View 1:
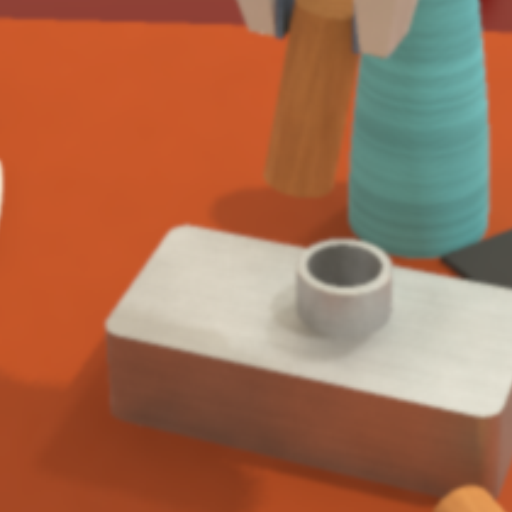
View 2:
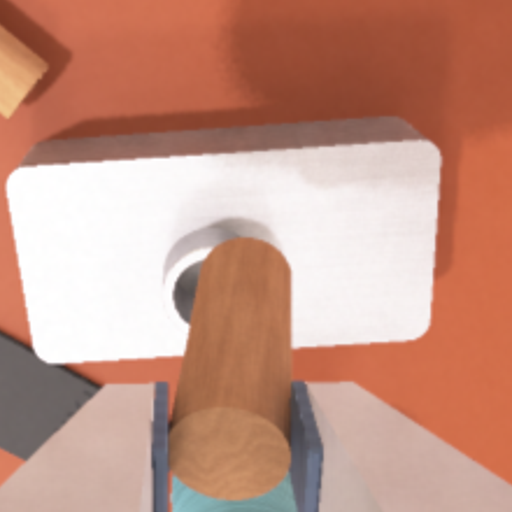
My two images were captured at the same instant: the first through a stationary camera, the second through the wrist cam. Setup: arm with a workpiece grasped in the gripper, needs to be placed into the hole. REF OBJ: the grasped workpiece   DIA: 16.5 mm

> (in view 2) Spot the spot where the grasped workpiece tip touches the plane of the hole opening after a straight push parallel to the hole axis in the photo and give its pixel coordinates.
x=233, y=215
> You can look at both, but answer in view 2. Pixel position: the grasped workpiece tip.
x=245, y=278
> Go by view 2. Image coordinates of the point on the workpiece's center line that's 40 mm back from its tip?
x=230, y=428
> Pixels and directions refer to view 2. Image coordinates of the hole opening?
x=213, y=295
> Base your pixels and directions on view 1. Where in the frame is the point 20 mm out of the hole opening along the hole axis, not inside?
x=344, y=197
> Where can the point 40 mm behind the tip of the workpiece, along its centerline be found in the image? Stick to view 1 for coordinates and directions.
x=327, y=25
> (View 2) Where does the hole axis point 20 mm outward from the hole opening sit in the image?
x=217, y=335
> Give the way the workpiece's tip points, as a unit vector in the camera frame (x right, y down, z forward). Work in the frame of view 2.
[0.12, -0.54, 0.83]
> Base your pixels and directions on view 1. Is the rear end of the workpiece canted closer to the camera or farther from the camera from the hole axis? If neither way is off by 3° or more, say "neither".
Farther
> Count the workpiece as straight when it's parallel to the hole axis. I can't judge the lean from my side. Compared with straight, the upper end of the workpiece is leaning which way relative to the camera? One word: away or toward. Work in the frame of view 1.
away
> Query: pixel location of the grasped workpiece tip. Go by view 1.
x=298, y=180
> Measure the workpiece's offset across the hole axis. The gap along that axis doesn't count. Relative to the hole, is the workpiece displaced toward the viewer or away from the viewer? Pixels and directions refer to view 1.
Toward the viewer
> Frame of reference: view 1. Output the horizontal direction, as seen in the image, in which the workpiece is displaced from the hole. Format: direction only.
left
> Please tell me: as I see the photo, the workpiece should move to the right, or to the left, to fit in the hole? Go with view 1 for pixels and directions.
To the right
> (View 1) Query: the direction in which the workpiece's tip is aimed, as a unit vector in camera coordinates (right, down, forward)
[-0.13, 0.92, 0.38]
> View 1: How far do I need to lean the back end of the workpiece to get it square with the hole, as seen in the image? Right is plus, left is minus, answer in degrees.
-9.7°
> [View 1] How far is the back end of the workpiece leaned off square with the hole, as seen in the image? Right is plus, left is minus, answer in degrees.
9.7°
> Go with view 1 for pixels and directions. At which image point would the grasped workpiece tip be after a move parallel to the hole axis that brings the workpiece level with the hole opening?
x=298, y=303
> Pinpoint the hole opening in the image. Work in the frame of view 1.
x=344, y=265
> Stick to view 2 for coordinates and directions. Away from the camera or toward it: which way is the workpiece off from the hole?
toward
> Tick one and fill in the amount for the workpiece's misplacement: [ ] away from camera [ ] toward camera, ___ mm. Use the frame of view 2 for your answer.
Toward camera, 18.6 mm
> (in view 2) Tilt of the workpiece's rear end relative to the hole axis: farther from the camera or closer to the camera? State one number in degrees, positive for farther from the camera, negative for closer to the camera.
7.0
